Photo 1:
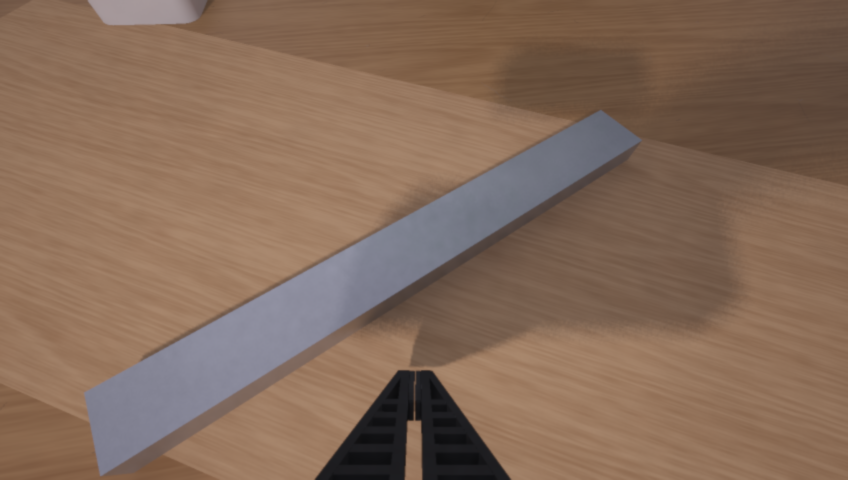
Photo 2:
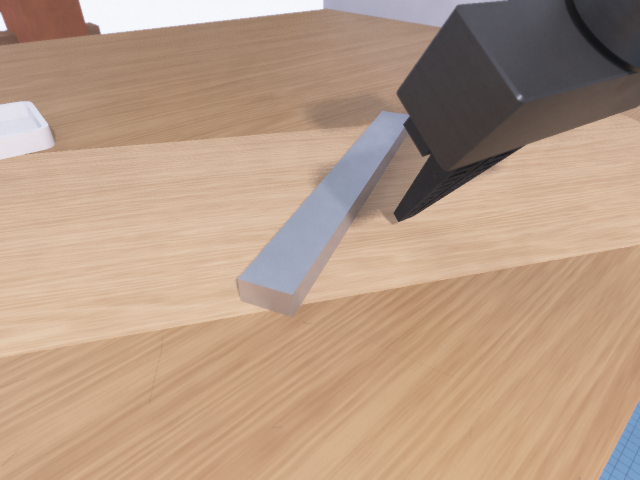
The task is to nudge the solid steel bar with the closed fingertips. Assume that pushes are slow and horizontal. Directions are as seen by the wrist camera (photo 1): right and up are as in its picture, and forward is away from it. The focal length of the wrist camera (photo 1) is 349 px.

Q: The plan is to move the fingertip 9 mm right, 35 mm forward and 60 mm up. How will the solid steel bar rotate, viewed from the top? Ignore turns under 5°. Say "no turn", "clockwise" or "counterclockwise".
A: no turn

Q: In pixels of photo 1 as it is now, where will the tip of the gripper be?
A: (437, 220)
